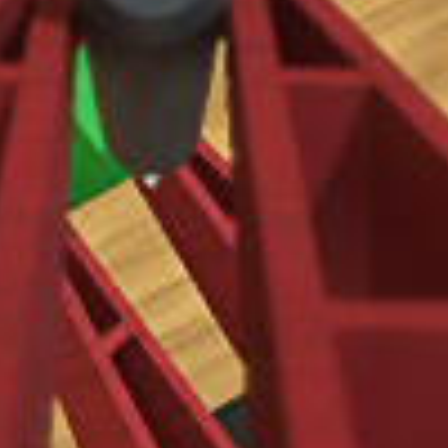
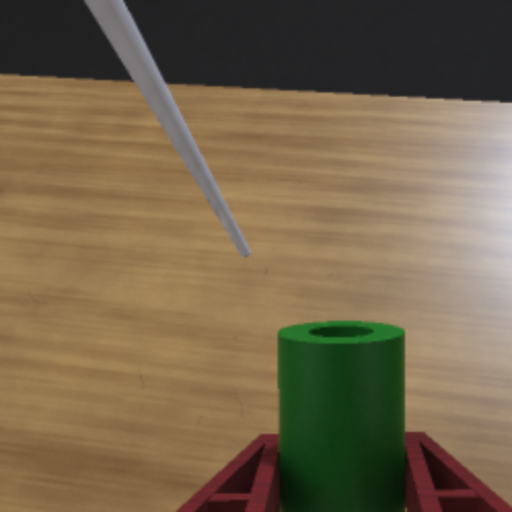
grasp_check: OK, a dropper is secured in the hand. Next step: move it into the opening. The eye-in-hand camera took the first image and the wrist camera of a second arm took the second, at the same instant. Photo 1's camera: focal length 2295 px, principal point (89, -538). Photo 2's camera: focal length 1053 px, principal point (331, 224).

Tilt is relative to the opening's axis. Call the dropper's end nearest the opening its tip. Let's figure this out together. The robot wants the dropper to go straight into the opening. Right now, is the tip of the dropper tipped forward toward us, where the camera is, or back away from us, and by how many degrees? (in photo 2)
Forward toward us, 12 degrees.
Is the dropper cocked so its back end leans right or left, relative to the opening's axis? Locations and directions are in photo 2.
left
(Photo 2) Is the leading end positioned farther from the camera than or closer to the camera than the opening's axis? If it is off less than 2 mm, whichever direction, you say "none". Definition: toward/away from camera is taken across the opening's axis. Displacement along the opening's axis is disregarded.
closer
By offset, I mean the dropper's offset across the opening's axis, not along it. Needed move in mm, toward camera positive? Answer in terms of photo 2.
-5.9 mm
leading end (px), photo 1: (150, 179)
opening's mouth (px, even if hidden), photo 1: (132, 97)
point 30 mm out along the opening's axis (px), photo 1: (287, 2)
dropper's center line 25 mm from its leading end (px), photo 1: (150, 156)
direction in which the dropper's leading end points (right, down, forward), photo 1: [0.02, 0.37, 0.93]
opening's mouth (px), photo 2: (341, 331)
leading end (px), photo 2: (247, 255)
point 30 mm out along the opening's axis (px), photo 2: (338, 48)
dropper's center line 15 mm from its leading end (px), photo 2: (175, 128)
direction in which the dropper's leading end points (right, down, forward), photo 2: [0.49, 0.86, -0.10]
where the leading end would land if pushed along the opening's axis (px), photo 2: (248, 343)
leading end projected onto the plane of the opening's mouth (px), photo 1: (107, 203)
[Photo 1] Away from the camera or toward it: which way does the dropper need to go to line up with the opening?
away
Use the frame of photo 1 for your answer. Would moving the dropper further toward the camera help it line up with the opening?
No
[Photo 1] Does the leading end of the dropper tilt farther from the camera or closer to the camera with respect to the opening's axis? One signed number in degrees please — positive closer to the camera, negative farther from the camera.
-30
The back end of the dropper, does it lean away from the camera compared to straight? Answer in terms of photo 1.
No
